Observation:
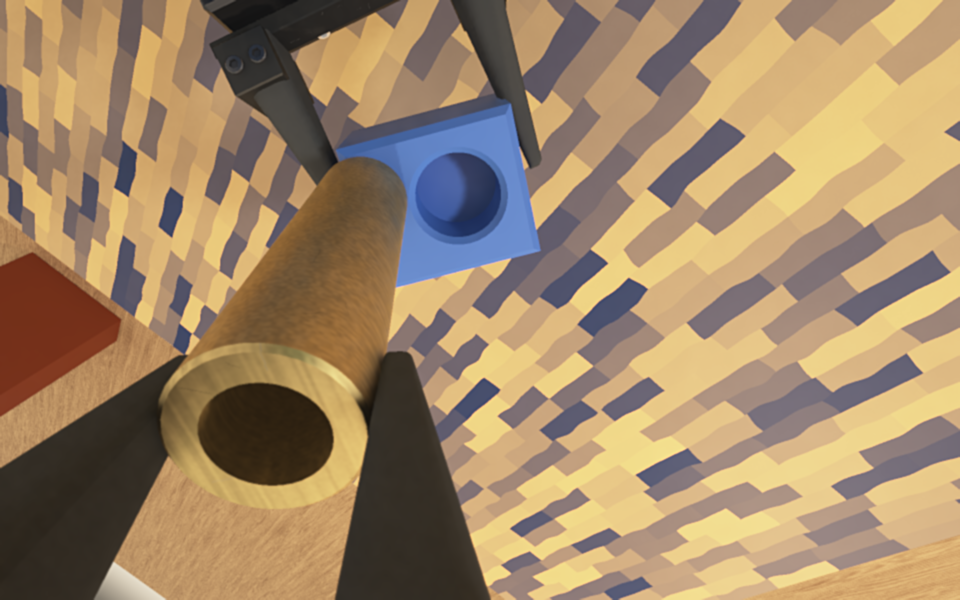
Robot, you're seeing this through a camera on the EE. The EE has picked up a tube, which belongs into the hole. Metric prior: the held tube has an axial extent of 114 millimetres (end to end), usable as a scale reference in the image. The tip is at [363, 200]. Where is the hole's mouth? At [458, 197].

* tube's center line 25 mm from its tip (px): [353, 225]
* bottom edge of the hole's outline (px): [459, 238]
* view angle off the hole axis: 15°
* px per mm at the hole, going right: 3.1
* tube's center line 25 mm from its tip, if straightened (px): [353, 224]
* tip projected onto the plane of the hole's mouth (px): [364, 199]
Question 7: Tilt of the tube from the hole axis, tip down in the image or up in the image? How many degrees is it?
1° up
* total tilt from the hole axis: 1°
